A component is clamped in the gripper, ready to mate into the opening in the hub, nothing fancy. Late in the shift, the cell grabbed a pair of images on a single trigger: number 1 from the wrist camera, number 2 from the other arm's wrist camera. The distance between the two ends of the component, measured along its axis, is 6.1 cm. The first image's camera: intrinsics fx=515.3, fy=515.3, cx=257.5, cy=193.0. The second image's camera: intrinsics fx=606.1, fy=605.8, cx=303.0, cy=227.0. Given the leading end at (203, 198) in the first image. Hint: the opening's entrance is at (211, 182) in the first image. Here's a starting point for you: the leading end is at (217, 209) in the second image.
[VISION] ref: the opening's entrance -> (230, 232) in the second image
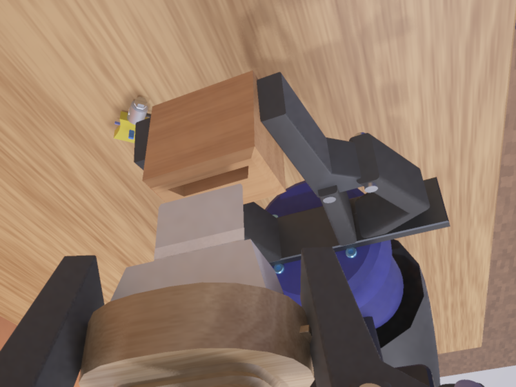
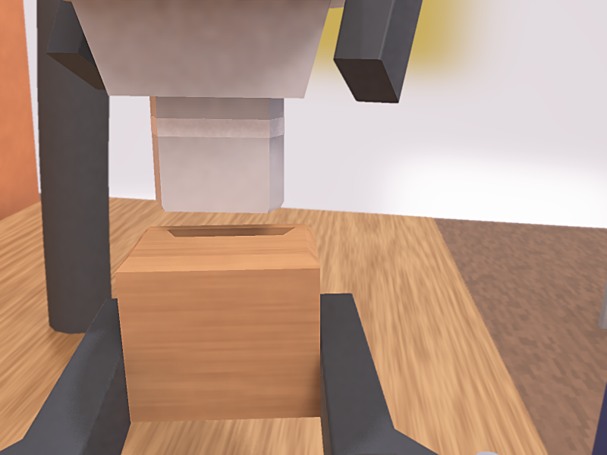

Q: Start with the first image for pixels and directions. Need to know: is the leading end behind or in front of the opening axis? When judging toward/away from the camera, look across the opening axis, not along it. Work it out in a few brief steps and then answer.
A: The first image: leading end at (203, 198), opening at (211, 182)
The second image: leading end at (217, 209), opening at (230, 232)
Let g be the gap along the axis, d the offset away from the first image's camera, and s the offset to the right in the first image
s ≈ -1.9 mm
In the first image it looks 4.3 mm out along the axis: 0.8 g + 0.6 d = 4.3
In the second image it looks 4.5 mm out along the axis: 0.96 g - 0.24 d - 0.17 s = 4.5
Solving: g = 4.6 mm, d = 1.0 mm
So: Behind

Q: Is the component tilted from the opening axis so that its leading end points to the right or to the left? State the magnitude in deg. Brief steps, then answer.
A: Leading end at (203, 198)
30 mm back along its center line: (200, 300)
If it were straight, that would be at (198, 300)
The difference has a component of 2.2 px to the right
At about 4.18 px/mm, that's 2.2 / 4.18 = 0.5 mm
Its rear end leans asin(0.5 / 30) = 1° that way, so its leading end points to the left
So: Left, 1°

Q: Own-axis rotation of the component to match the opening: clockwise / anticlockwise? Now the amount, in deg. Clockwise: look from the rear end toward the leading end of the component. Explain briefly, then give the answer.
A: Across its leading end, its midline runs from (166, 207) to (241, 188)
Matched to the opening, that would run from (167, 209) to (240, 187)
So it's rolled about 3° clockwise
So: Anticlockwise, 3°
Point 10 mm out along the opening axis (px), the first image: (209, 212)
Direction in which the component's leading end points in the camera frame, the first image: [-0.04, -0.81, 0.59]
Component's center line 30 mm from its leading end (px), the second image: (212, 44)
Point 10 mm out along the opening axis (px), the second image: (227, 181)
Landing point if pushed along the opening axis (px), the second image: (219, 232)
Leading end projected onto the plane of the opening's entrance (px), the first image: (204, 184)
